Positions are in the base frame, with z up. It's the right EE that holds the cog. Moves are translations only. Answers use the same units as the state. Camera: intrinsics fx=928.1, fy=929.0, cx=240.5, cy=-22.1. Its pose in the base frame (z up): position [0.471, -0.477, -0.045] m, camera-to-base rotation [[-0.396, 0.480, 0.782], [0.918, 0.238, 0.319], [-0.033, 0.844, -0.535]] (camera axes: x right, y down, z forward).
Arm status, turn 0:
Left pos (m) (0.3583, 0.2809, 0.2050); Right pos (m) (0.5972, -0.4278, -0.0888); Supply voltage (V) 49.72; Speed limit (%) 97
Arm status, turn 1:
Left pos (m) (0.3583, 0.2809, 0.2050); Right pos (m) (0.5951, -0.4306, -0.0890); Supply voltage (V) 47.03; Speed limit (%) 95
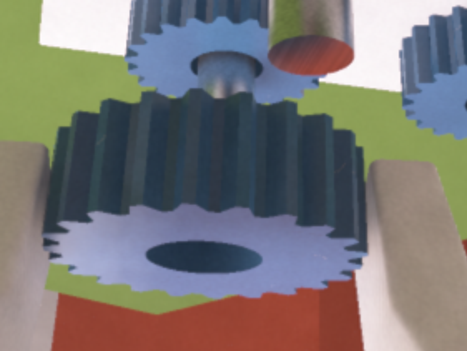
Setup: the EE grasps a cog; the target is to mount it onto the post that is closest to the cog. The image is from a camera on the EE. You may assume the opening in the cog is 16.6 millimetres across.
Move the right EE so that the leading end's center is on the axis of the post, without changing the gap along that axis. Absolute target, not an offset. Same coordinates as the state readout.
(0.5811, -0.4206, -0.0890)

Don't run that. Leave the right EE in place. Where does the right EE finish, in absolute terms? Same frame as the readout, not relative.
(0.5951, -0.4306, -0.0890)
